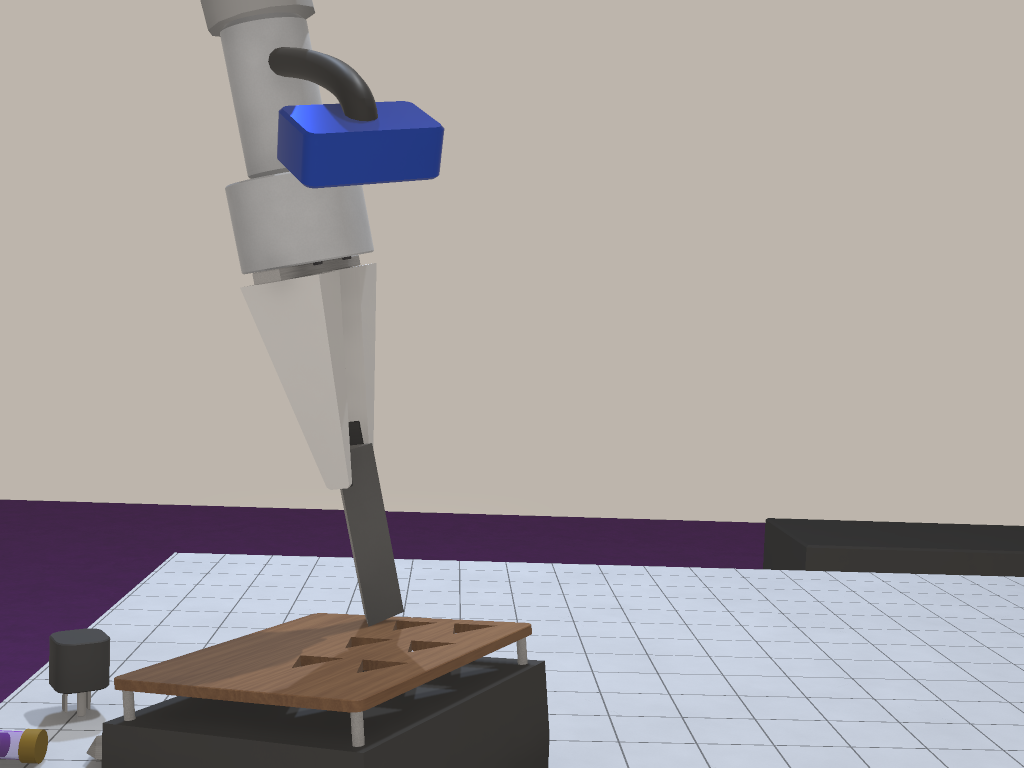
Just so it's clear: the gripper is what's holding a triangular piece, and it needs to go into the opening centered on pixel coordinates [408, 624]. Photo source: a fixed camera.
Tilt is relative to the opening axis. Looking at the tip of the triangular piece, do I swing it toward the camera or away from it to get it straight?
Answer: Toward
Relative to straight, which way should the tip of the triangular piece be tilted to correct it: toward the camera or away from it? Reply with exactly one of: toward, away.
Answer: toward
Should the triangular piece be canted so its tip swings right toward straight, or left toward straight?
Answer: Left
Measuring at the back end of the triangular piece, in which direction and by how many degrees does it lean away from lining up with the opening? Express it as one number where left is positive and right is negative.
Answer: +6.9°
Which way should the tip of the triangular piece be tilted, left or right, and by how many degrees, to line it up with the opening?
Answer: Left, 6.9 degrees
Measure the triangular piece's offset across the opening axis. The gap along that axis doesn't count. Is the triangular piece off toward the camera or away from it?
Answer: away
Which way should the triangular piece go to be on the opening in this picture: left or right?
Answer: right
